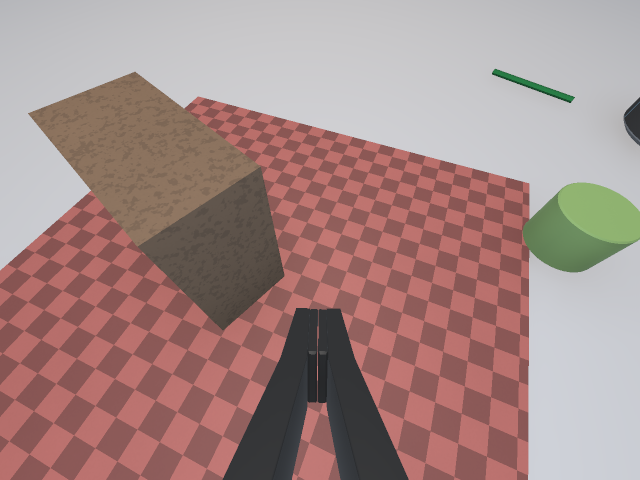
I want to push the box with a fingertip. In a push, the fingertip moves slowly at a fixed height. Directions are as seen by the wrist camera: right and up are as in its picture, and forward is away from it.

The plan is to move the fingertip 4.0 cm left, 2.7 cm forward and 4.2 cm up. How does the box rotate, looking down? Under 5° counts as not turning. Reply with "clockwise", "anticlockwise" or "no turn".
anticlockwise

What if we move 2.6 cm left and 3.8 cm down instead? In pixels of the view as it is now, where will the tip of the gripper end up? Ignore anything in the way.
[235, 452]

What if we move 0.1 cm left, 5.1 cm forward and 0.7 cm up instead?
[316, 284]
